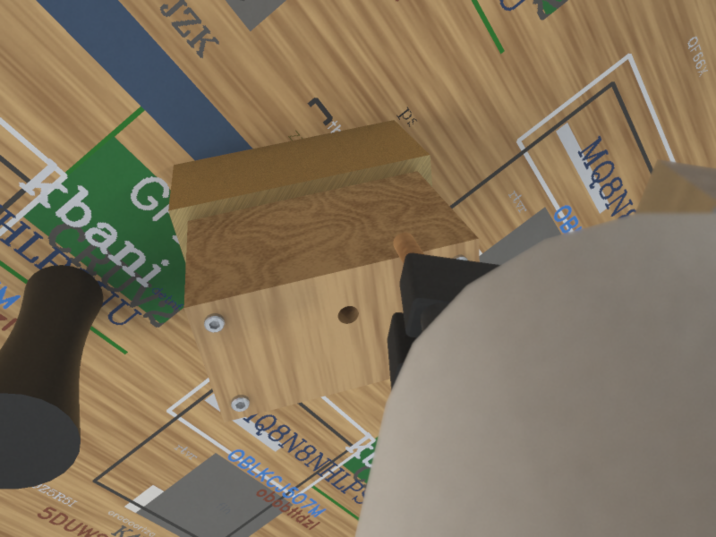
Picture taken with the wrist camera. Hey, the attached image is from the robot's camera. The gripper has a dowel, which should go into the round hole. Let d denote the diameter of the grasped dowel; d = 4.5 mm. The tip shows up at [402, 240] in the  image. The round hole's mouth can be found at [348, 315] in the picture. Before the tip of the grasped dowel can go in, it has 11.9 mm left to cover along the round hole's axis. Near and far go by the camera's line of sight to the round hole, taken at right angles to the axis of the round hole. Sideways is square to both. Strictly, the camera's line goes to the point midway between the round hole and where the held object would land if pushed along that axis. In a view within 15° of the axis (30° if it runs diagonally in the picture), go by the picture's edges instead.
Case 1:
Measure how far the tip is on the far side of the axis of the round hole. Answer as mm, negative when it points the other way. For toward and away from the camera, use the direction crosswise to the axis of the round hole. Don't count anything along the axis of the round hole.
-19.6

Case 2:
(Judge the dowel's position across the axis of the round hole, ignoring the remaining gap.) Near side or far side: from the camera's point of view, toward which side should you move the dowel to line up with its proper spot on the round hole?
Far side

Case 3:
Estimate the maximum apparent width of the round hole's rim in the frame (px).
21 px

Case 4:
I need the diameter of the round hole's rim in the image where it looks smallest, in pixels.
17 px

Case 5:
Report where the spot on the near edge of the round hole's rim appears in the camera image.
[344, 307]

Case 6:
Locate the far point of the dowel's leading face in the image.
[405, 246]

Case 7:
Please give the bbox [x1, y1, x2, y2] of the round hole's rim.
[337, 306, 358, 323]

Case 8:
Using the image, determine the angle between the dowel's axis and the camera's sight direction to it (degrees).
30°

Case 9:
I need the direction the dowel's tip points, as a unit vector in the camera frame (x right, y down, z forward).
[-0.19, -0.47, 0.86]

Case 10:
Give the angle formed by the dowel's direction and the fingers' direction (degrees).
11°

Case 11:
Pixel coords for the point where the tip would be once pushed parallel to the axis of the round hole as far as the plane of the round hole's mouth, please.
[387, 217]
